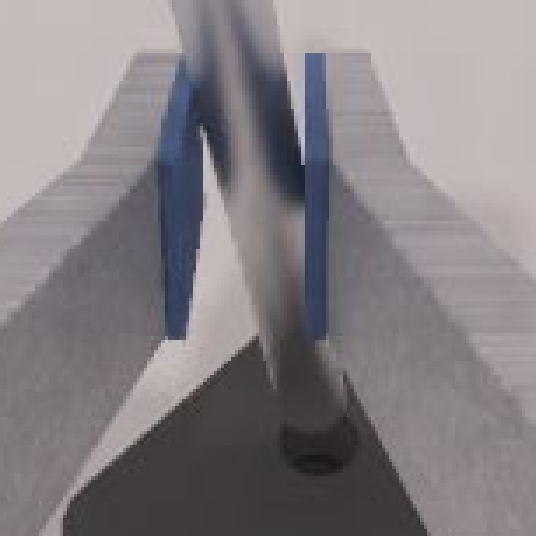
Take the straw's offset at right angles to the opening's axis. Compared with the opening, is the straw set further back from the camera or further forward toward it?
Further back

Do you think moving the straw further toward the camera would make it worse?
No

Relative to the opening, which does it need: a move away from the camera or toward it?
toward

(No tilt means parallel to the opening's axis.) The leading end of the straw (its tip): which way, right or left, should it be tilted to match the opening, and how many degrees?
Left, 7°

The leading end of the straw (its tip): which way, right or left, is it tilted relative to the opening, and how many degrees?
Right, 7°

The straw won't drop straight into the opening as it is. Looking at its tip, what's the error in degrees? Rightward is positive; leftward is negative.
+7°

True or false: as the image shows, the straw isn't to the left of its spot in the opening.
False

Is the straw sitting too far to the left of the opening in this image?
Yes

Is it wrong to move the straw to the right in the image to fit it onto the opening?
No
